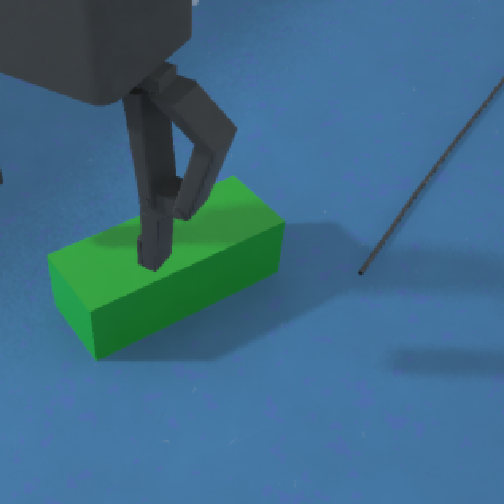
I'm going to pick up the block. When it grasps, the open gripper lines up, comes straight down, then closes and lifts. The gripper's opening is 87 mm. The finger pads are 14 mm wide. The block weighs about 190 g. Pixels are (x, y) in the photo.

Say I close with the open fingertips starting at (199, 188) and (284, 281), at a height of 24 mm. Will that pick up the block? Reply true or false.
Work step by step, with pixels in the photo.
Way in: clear.
The fingers overlap it by 14 mm from their tips.
Width at the pads: 46 mm
Once gripped, the pads press on it head-on.
Weight: about 190 g
Center of mass: (168, 264), 44 mm horizontally from the middle of where it's gripped
The pads can hold that.
Answer: true
